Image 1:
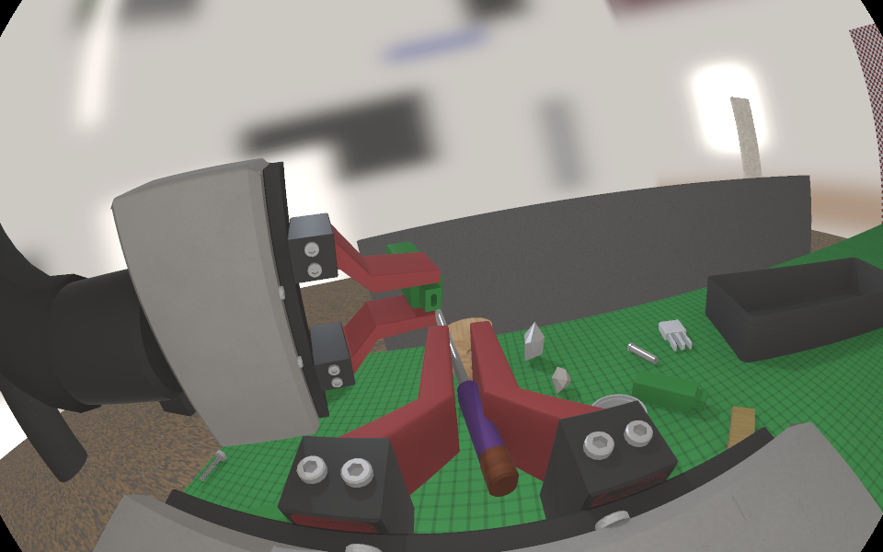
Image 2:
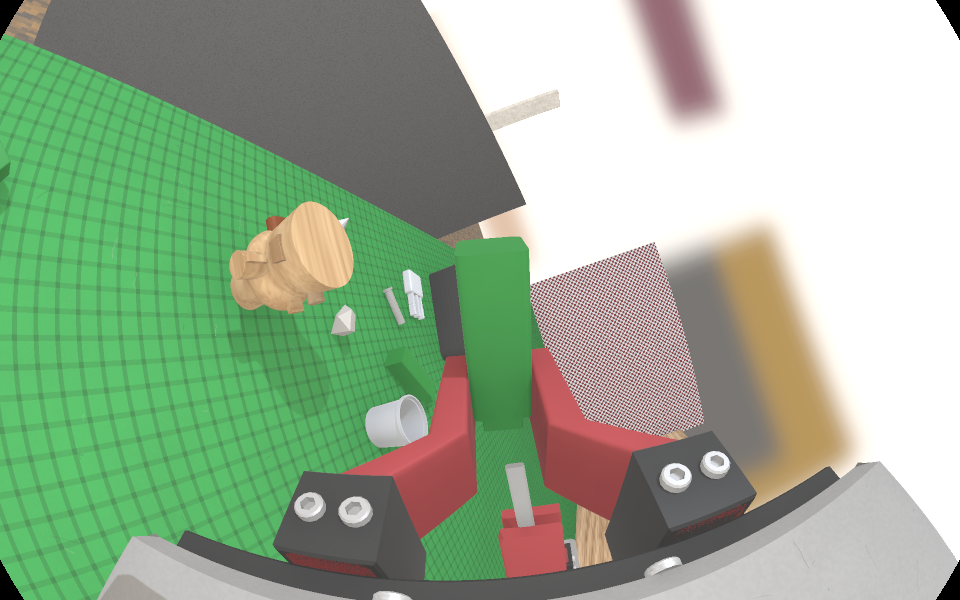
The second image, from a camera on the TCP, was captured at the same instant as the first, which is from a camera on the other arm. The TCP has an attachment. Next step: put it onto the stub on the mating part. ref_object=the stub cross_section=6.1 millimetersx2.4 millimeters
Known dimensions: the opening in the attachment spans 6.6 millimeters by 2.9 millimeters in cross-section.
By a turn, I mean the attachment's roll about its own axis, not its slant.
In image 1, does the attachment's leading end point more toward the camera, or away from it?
Toward
